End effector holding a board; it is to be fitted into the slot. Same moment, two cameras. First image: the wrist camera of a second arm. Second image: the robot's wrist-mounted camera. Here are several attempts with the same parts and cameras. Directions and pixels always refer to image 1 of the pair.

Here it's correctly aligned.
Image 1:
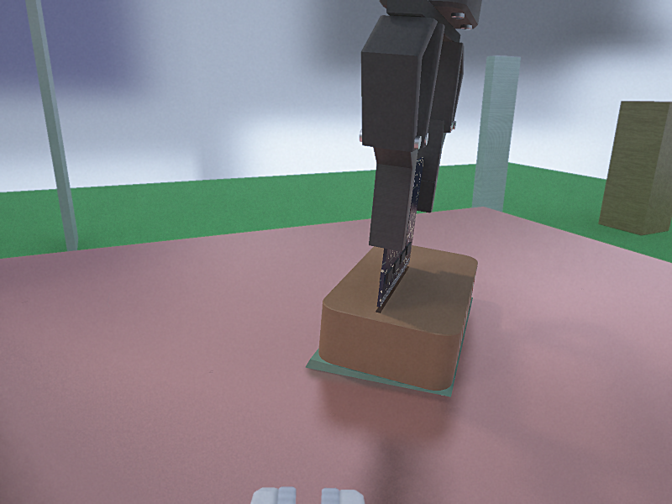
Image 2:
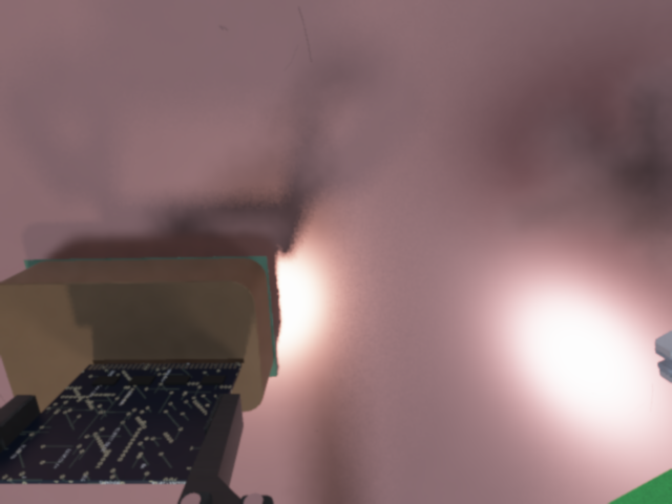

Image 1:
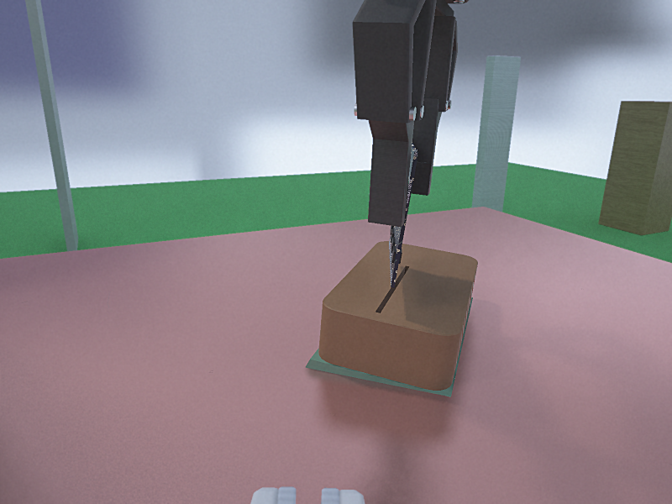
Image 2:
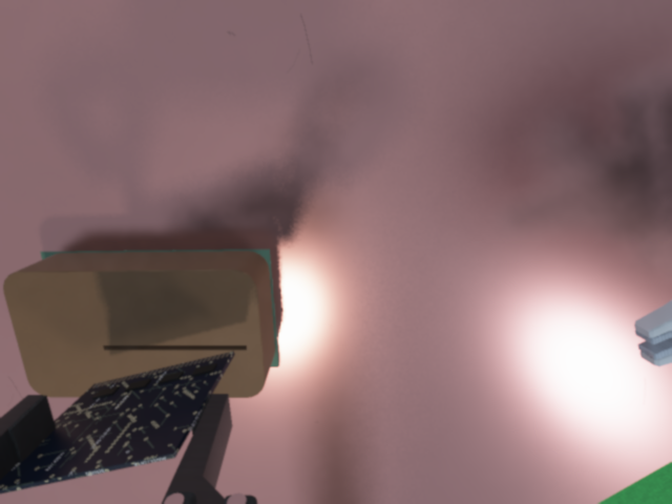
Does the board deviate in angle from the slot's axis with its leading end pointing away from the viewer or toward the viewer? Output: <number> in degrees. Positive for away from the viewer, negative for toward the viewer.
-1

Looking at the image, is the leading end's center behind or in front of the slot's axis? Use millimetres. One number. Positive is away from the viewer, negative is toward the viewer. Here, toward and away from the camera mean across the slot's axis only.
0.9

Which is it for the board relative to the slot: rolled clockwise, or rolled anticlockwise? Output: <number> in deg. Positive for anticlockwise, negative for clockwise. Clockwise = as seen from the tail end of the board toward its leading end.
14
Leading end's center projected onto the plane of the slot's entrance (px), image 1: [388, 285]

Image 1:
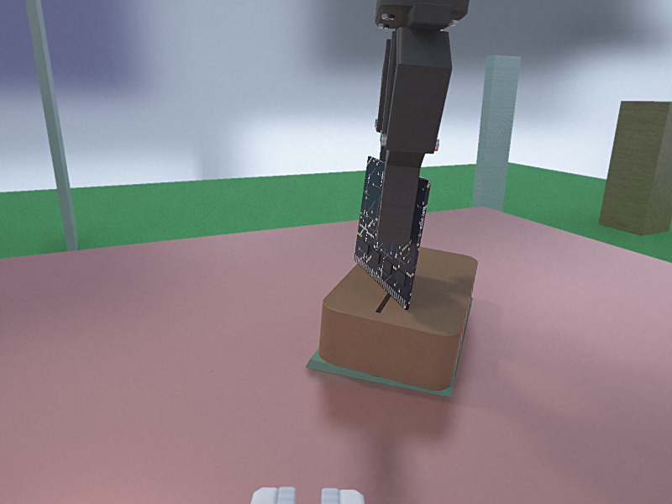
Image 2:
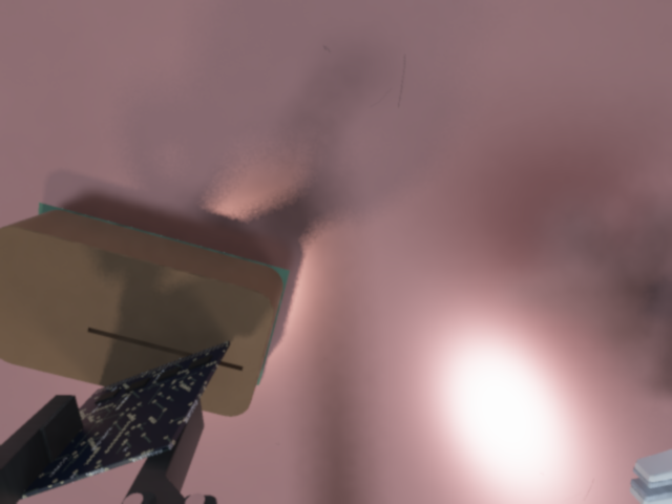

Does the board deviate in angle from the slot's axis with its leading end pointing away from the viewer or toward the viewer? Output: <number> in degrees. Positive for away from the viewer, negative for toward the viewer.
-1

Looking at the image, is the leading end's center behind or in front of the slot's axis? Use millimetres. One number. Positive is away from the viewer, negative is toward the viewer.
1.8

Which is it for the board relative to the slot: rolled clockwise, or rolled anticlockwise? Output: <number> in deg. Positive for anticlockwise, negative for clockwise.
39
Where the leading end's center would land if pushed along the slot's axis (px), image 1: [377, 283]
